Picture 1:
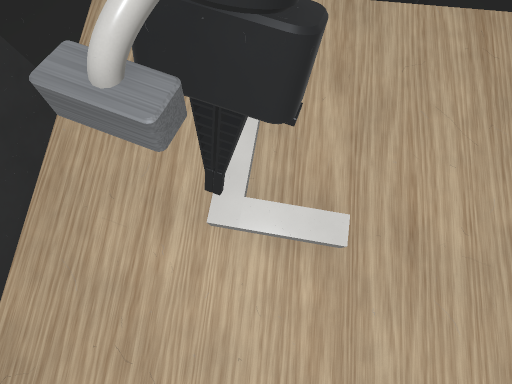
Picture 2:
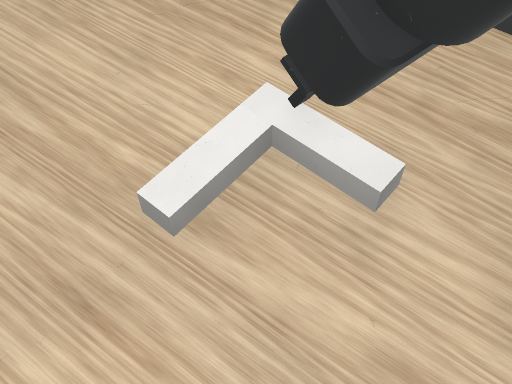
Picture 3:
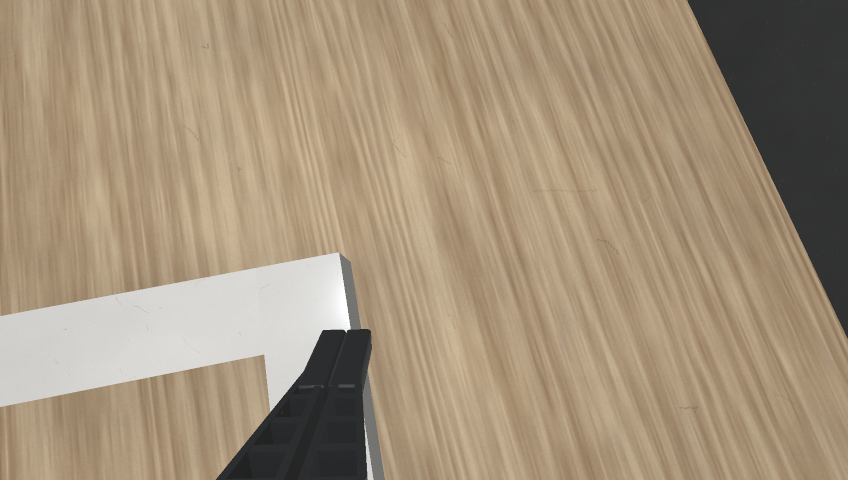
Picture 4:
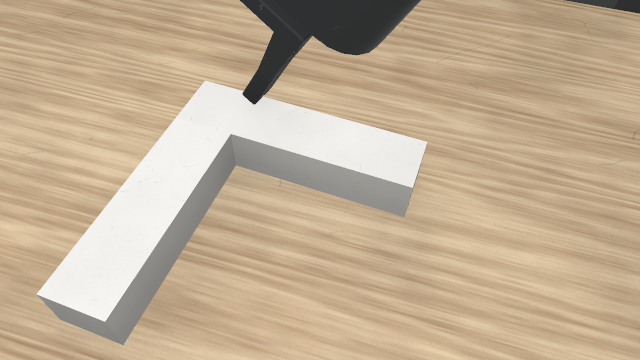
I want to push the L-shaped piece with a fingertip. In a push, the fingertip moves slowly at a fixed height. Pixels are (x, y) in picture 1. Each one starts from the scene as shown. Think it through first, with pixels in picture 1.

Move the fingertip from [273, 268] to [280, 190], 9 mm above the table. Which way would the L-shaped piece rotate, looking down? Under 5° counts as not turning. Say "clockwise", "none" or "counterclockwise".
Center of mass: [261, 192]
Looking along the push, its line passes 19 mm right of the center of mass.
Pushing on the right turns it counterclockwise.
Answer: counterclockwise

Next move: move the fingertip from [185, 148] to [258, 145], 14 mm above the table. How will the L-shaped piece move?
Center of mass: [261, 192]
Looking along the push, its line passes 49 mm left of the center of mass.
Pushing on the left turns it clockwise.
Answer: It slides, and turns clockwise by about 25° (seen from above).

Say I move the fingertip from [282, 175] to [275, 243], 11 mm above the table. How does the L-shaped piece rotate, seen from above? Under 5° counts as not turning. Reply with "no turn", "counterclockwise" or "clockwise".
Center of mass: [261, 192]
Looking along the push, its line passes 19 mm left of the center of mass.
Pushing on the left turns it clockwise.
Answer: clockwise

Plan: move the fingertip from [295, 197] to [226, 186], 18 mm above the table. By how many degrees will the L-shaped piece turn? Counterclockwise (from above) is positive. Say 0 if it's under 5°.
Center of mass: [261, 192]
Looking along the push, its line passes 1 mm left of the center of mass.
That leaves almost no lever to turn it.
Answer: 0

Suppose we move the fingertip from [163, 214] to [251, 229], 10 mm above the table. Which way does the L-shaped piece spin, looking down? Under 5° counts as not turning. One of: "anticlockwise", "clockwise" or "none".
Center of mass: [261, 192]
Looking along the push, its line passes 37 mm right of the center of mass.
Pushing on the right turns it counterclockwise.
Answer: anticlockwise
